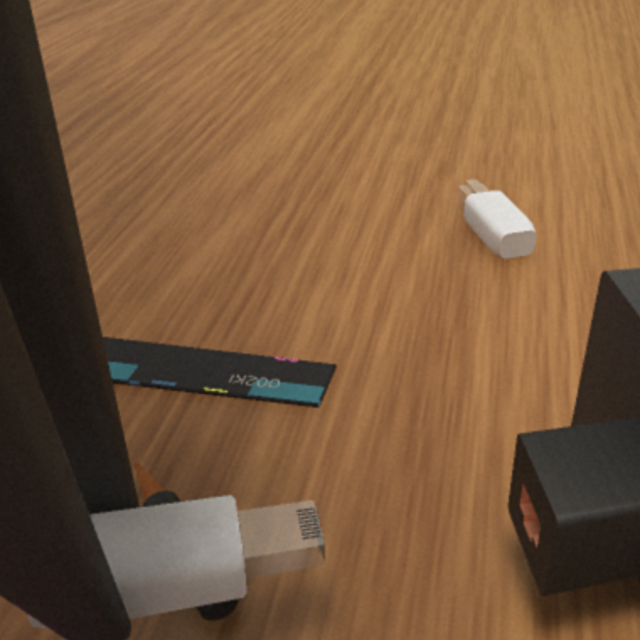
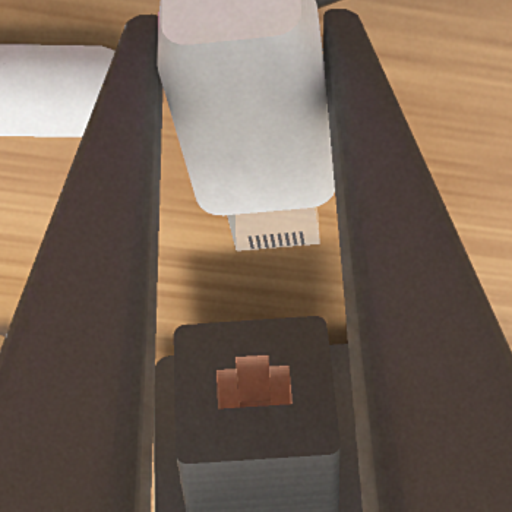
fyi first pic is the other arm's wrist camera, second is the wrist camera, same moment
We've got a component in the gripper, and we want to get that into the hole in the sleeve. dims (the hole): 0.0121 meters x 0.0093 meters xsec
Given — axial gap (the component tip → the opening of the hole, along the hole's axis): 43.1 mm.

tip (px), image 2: (277, 227)
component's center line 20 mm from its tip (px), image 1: (212, 549)
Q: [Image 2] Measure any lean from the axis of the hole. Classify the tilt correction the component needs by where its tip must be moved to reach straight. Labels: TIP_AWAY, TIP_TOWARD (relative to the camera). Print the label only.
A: TIP_TOWARD
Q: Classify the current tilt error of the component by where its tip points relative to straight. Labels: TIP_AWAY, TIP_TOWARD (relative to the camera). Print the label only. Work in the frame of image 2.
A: TIP_AWAY
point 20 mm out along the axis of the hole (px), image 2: (248, 320)
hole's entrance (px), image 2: (253, 386)
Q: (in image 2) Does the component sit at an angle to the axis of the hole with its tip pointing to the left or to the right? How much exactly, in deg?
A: 5° right
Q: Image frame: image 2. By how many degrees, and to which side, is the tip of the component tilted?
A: 5° to the right
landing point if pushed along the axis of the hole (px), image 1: (523, 498)
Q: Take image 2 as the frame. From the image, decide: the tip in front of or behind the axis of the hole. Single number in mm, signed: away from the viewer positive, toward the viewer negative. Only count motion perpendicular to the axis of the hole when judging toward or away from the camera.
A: 0.2
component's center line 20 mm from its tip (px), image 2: (261, 148)
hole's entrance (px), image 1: (530, 514)
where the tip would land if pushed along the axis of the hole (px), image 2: (283, 384)
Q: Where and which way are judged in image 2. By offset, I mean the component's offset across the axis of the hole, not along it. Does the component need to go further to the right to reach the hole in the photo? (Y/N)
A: N
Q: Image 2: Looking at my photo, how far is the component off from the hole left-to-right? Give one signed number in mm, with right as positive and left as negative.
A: +4.9 mm
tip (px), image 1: (319, 532)
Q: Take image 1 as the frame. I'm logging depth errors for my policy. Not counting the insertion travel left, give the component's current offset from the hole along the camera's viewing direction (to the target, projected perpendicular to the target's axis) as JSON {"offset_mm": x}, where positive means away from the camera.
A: {"offset_mm": 3.2}
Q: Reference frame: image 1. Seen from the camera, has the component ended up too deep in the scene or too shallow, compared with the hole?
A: Too deep
